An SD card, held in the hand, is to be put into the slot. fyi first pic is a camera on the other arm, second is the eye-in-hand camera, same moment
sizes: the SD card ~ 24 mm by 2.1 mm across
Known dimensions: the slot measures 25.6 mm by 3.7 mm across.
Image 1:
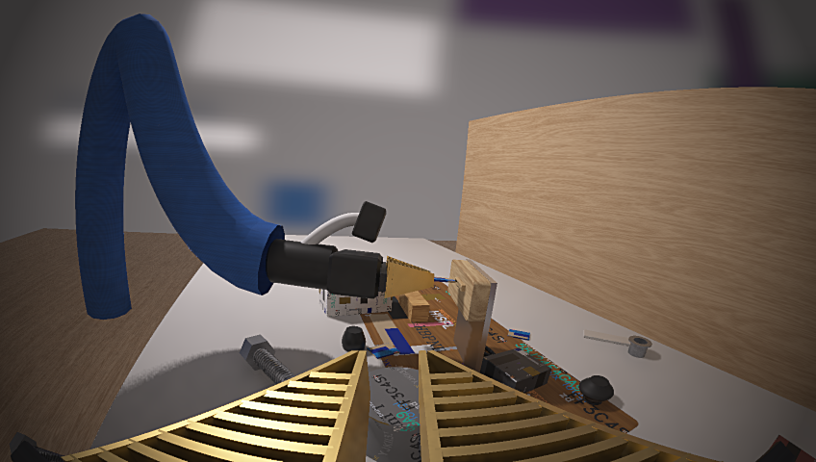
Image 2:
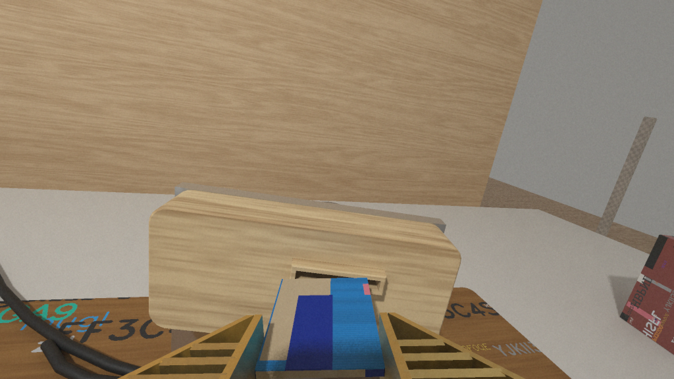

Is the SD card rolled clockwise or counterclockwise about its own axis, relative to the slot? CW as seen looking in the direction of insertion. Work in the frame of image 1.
counterclockwise
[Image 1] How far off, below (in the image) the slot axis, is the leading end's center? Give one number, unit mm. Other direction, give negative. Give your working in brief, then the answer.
Leading end at (453, 280), slot at (457, 283)
Gap along the axis ≈ 4.2 mm
Pushed straight in, it lands at (457, 280)
Its miss has a component of 3.1 px up in the image
Scale that way ≈ 0.94 px/mm
Offset = 3.1 / 0.94 = 3.3 mm
Final answer: -3.3
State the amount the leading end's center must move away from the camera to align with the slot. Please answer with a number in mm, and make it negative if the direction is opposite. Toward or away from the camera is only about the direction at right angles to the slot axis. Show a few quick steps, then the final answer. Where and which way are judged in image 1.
Image 1: leading end at (453, 280), slot at (457, 283)
Image 2: leading end at (324, 281), slot at (337, 281)
Let g be the gap along the axis, d the offset away from image 1's camera, and s the offset downward in image 1
s ≈ -3.3 mm
In image 1 it looks 5.0 mm out along the axis: 0.96 g + 0.26 d = 5.0
In image 2 it looks -3.7 mm across the axis (right is positive): -1.0 d + 0.07 s = -3.7
Solving: g = 4.3 mm, d = 3.5 mm
Final answer: -3.5
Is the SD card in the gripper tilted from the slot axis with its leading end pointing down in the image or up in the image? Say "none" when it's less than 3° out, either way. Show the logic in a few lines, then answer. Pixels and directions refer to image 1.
Leading end at (453, 280)
20 mm back along its center line: (435, 279)
If it were straight, that would be at (435, 279)
The difference has a component of 0.6 px up in the image
At about 0.95 px/mm, that's 0.6 / 0.95 = 0.6 mm
Its back end leans asin(0.6 / 20) = 2° that way, so its leading end points down in the image
Final answer: none
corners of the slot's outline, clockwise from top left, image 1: (455, 278), (461, 286), (460, 289), (454, 281)
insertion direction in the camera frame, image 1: [0.99, 0.08, 0.10]
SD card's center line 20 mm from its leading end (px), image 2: (322, 329)
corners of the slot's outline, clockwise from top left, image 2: (295, 270), (380, 281), (378, 291), (294, 281)
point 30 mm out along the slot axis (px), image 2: (343, 362)
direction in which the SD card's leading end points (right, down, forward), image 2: [-0.01, -0.25, 0.97]
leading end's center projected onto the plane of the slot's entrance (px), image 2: (324, 273)
